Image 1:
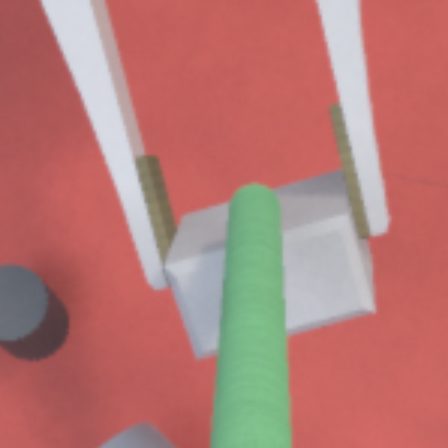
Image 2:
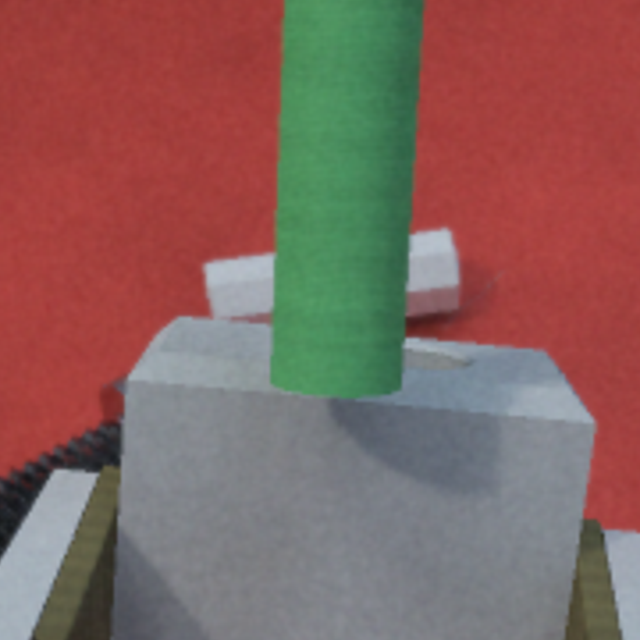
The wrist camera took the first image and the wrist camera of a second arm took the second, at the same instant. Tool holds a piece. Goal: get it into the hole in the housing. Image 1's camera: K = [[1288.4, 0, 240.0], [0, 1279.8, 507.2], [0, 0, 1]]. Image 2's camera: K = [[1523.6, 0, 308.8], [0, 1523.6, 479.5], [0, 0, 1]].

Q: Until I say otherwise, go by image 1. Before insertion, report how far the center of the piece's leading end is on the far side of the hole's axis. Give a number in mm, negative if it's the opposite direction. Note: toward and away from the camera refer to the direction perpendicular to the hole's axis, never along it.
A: -13.1

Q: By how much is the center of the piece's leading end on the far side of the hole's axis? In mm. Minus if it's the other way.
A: -13.1

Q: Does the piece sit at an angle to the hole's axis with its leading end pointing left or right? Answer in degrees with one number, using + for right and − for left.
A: -3

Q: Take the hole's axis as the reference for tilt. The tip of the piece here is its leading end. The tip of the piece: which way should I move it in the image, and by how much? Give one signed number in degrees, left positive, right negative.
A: -3°
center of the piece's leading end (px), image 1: (254, 209)
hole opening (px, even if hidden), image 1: (249, 298)
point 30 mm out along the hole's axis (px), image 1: (235, 378)
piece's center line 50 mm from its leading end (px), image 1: (252, 342)
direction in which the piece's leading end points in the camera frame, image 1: [0.01, -0.49, 0.87]
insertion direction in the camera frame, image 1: [0.07, -0.48, 0.87]
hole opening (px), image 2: (410, 355)
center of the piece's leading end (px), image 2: (335, 384)
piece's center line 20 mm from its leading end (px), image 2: (354, 7)
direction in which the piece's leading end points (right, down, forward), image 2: [-0.04, 0.97, 0.25]
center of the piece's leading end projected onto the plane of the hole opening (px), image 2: (335, 390)
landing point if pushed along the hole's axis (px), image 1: (254, 209)

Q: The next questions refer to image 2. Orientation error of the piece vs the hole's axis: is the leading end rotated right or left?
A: right

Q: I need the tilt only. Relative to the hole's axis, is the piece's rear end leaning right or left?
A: left
